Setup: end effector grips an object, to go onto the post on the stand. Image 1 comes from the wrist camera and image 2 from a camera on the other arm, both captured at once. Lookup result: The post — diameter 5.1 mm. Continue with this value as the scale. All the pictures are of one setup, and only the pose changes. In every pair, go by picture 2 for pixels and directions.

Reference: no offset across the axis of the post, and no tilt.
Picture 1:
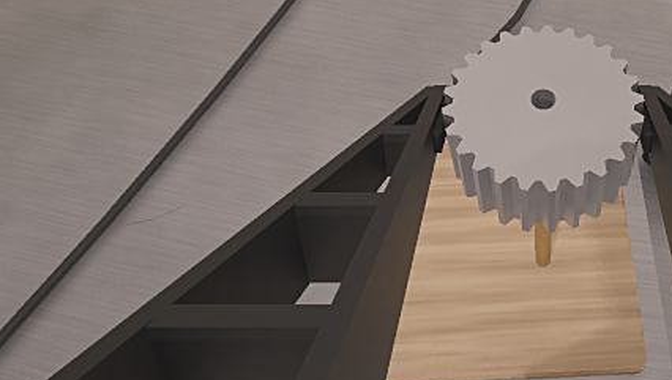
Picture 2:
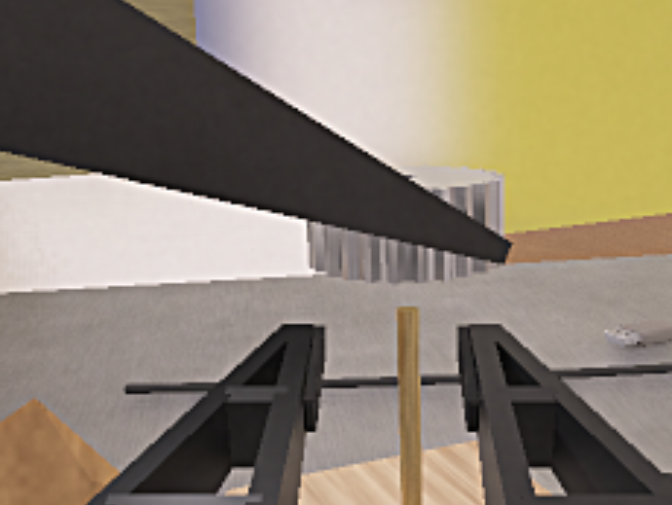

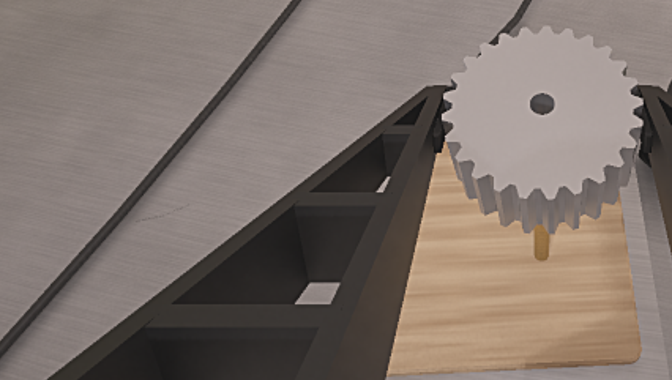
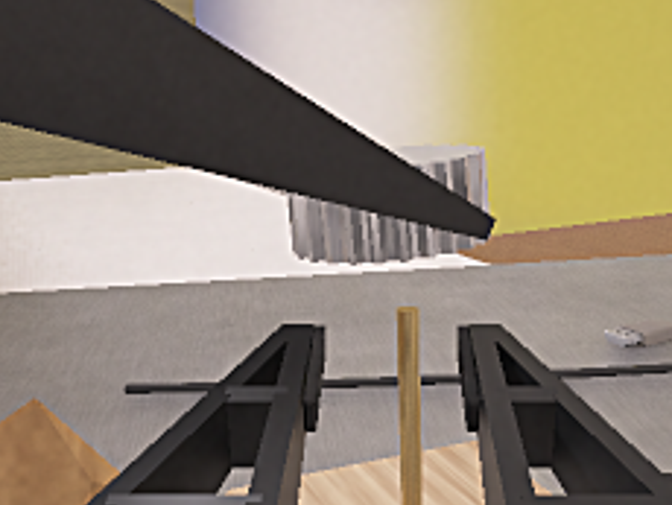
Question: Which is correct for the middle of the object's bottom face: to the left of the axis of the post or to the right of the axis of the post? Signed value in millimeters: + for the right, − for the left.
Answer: -3
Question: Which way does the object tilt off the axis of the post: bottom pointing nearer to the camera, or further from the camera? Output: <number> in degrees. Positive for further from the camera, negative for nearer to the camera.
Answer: 0

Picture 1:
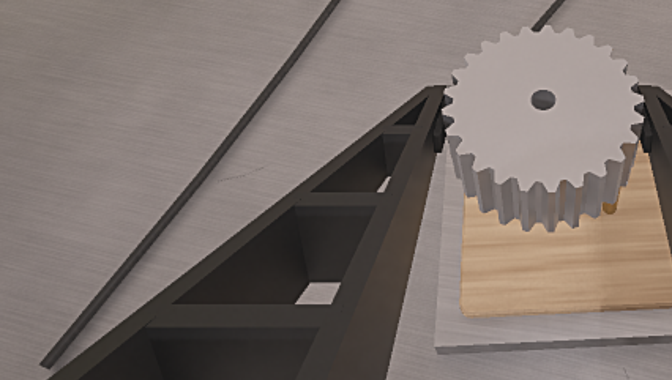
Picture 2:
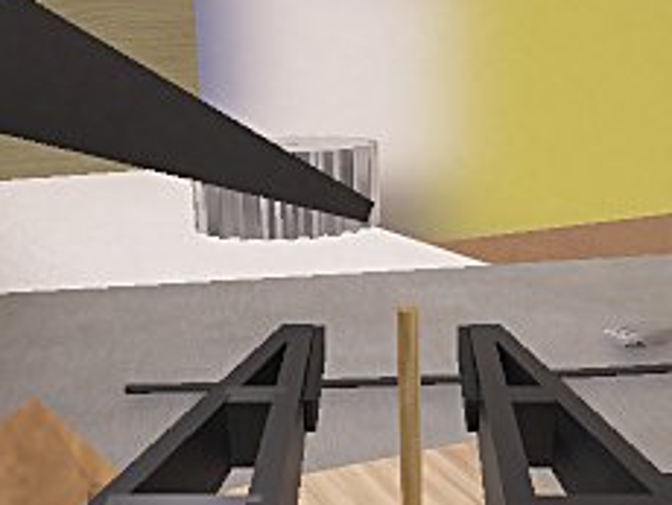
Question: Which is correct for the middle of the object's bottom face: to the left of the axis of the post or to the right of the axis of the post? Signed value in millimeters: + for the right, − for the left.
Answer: -27
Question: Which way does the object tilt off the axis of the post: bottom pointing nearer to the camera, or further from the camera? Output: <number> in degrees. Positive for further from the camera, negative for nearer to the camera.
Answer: 0

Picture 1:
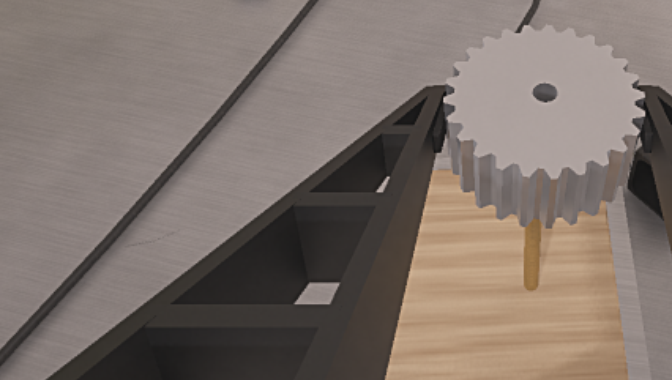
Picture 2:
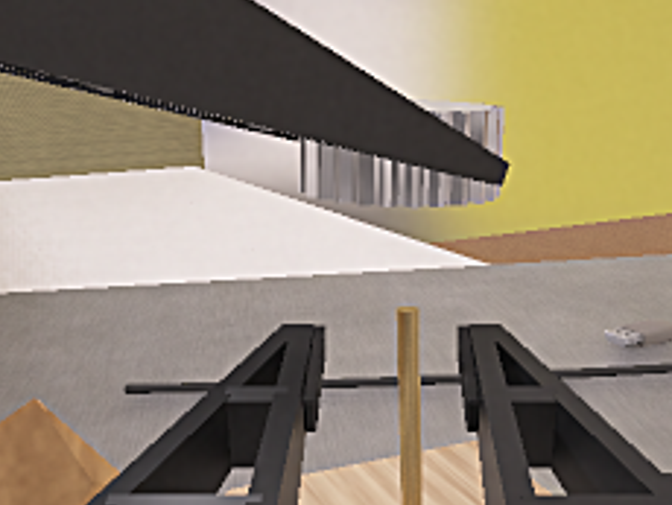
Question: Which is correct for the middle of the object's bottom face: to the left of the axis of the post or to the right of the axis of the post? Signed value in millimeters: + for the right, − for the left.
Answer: -1
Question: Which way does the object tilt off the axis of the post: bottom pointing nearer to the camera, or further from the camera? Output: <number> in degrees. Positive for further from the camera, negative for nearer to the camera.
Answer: 1

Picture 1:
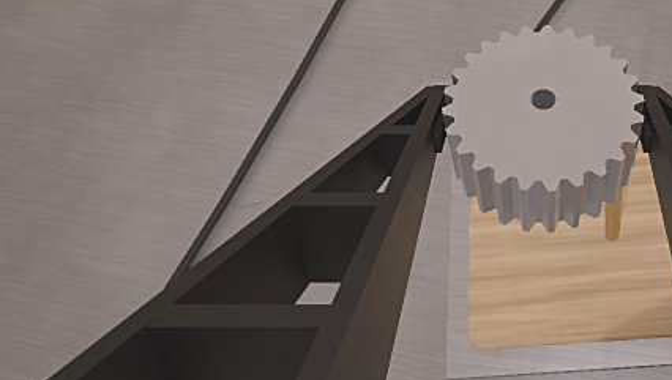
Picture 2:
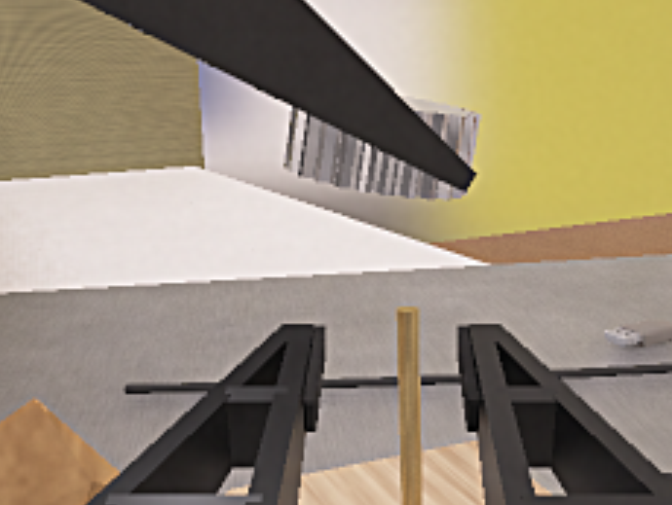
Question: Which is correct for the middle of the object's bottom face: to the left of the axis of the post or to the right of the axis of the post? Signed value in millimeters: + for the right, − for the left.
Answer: -7
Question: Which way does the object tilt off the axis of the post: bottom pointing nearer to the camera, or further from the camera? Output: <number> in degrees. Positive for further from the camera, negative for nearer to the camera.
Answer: 1

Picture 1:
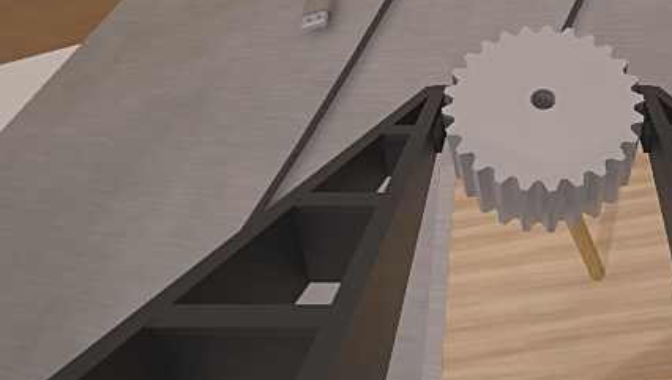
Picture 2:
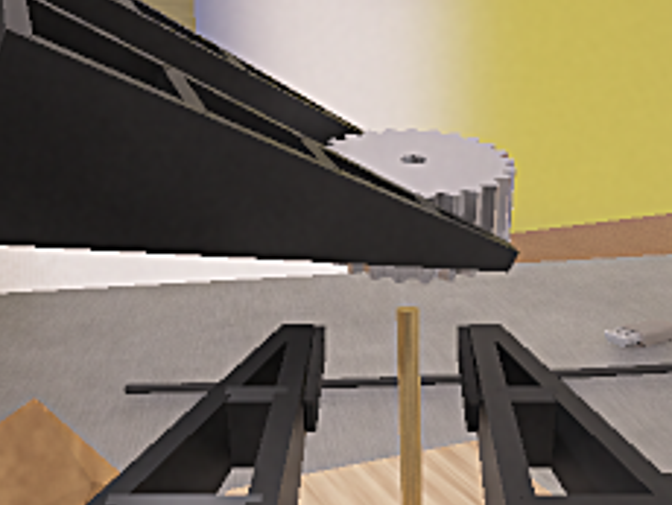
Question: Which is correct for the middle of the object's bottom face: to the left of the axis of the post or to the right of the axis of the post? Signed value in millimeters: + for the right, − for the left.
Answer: 1
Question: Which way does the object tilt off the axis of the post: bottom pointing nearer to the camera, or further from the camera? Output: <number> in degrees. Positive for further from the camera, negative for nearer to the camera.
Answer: 13
